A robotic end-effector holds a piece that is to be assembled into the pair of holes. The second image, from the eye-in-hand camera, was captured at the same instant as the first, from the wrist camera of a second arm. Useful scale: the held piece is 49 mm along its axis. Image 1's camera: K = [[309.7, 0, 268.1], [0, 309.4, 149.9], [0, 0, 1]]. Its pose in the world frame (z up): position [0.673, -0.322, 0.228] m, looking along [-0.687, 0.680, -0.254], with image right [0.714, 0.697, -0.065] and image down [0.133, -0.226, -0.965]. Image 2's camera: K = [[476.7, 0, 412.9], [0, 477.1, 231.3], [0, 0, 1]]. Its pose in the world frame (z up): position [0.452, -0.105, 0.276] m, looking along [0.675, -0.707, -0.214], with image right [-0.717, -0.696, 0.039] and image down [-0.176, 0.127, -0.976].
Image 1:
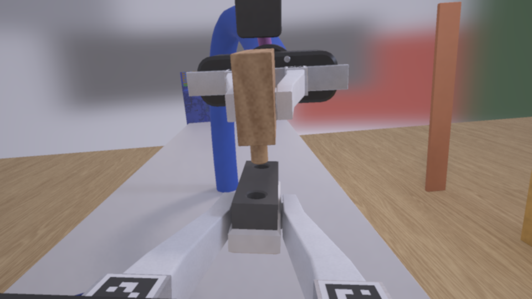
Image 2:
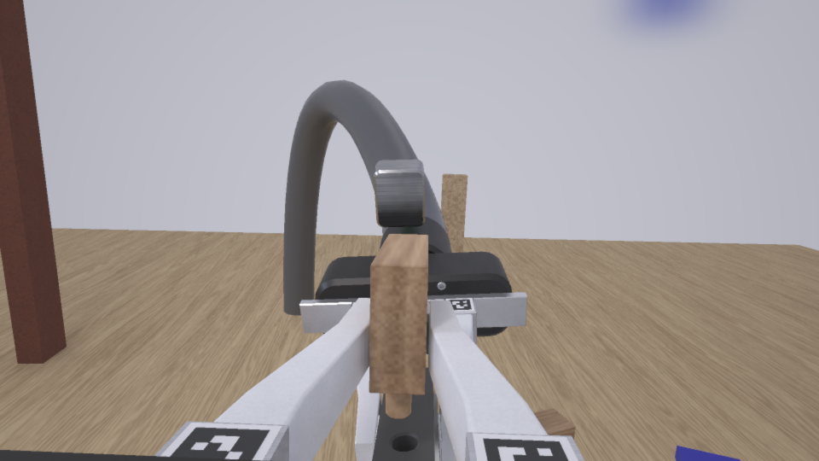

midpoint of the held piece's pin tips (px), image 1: [262, 147]
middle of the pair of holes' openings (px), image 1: [259, 178]
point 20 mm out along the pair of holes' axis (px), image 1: [259, 140]
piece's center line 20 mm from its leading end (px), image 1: [259, 109]
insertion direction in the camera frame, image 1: [-0.02, 0.96, 0.27]
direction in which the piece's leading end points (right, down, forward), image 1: [0.05, 0.94, 0.33]
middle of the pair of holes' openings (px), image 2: [407, 406]
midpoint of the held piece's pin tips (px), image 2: [401, 383]
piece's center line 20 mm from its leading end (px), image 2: [403, 328]
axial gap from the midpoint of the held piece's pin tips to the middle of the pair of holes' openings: 0.0143 m
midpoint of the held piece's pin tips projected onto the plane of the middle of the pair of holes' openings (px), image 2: [403, 420]
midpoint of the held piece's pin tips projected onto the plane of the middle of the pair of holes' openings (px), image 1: [261, 173]

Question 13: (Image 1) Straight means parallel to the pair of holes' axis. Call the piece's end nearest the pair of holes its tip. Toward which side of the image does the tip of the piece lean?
Right

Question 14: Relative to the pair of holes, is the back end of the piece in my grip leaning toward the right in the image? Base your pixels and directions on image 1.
No

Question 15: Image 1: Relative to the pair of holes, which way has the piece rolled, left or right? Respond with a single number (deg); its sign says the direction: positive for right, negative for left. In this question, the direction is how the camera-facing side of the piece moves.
0.0

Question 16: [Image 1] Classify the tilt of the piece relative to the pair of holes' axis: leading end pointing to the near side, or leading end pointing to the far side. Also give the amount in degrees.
3.8° to the far side

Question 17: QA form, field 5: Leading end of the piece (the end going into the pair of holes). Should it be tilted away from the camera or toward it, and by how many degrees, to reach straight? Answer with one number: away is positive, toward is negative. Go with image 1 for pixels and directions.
-3.8°

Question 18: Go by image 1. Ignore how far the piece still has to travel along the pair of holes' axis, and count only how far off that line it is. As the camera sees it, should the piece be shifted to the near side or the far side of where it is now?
the near side

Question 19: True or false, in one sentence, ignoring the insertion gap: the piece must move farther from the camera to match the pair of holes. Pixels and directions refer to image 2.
True, it must move farther from the camera.

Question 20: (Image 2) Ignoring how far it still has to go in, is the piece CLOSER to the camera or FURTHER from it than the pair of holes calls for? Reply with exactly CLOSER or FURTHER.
CLOSER
